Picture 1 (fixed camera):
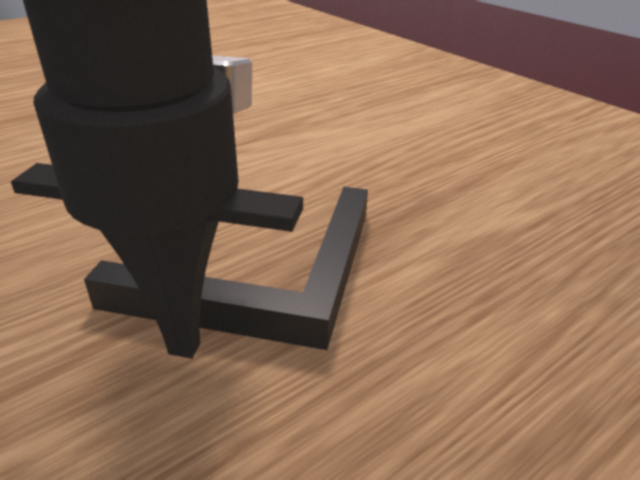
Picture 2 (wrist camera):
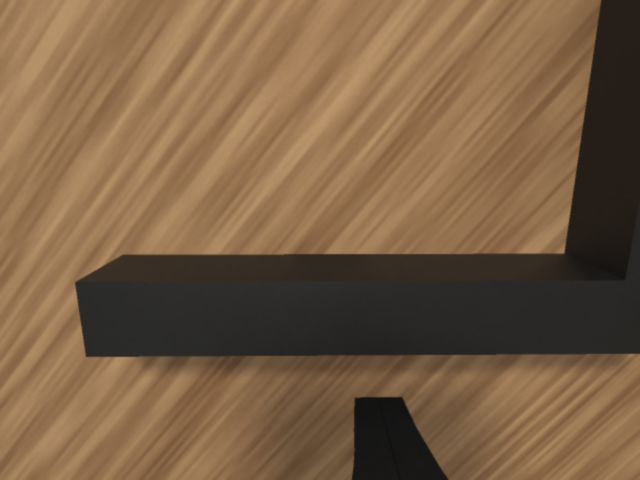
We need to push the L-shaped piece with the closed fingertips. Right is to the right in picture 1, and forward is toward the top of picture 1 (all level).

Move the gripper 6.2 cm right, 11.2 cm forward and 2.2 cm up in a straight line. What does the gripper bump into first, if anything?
The L-shaped piece
